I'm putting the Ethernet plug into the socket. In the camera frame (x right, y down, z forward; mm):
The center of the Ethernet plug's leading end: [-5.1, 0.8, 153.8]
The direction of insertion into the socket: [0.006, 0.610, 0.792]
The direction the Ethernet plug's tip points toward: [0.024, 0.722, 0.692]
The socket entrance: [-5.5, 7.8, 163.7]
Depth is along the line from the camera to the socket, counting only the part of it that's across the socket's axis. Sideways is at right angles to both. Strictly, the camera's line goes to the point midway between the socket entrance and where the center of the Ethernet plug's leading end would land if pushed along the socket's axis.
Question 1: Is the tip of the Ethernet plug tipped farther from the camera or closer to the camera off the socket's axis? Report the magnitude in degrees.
closer, 9°
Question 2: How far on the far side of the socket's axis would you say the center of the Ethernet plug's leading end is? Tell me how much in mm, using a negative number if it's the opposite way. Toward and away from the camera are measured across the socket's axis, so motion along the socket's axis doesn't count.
-1
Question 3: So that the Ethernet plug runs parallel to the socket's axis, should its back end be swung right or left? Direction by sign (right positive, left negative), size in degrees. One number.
0
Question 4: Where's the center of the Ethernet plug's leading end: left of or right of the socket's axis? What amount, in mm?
0 mm
